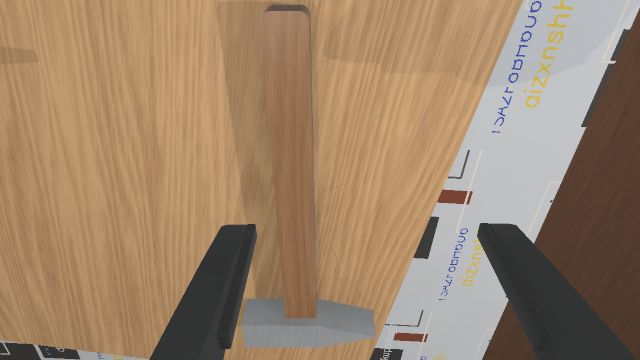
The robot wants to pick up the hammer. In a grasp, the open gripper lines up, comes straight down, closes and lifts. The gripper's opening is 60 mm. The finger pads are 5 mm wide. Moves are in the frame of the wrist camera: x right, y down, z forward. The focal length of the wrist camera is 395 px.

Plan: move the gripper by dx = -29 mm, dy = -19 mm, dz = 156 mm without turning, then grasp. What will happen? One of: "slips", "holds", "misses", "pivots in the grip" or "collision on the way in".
pivots in the grip

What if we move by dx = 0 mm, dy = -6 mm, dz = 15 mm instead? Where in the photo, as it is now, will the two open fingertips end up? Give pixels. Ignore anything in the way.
(264, 204) and (458, 203)

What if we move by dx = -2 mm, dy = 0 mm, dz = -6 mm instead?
(243, 232) and (478, 232)

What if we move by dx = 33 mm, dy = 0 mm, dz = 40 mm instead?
(362, 216) and (524, 215)

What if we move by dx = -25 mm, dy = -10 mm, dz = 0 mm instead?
(165, 194) and (385, 193)

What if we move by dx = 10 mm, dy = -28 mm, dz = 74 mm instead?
(303, 149) and (434, 148)

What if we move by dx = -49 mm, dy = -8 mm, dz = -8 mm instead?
(58, 203) and (295, 202)

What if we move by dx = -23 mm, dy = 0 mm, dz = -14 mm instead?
(151, 236) and (403, 236)
